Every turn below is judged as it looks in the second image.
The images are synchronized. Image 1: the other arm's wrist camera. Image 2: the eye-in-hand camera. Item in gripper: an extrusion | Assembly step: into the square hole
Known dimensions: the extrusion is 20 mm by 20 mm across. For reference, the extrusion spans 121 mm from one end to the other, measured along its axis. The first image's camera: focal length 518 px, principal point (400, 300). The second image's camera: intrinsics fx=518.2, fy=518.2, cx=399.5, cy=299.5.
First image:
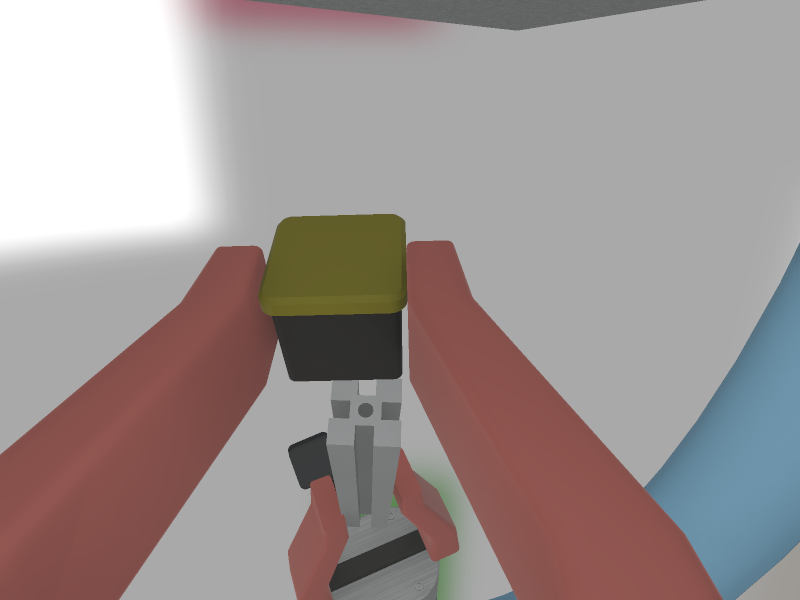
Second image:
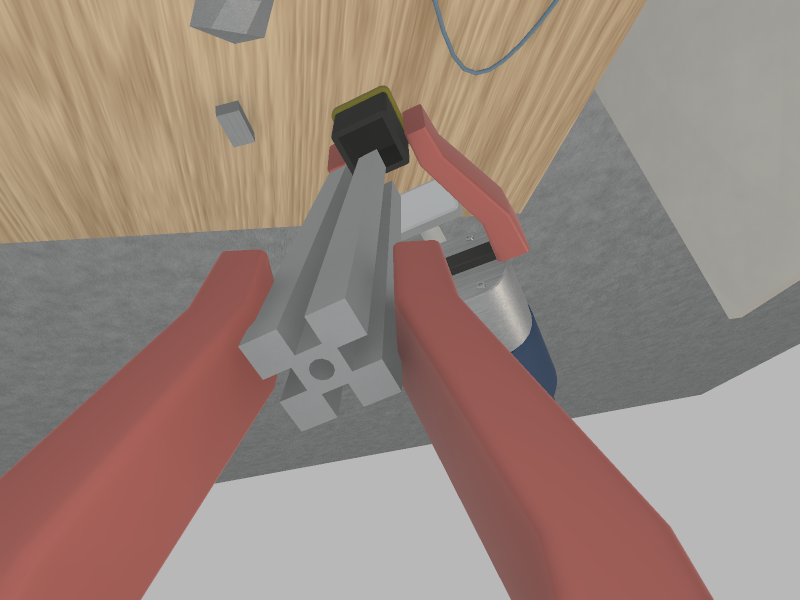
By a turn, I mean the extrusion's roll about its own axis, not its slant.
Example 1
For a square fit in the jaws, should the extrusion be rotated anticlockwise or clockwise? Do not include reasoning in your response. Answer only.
clockwise
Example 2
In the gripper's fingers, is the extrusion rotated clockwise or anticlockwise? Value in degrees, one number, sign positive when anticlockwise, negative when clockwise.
23.4
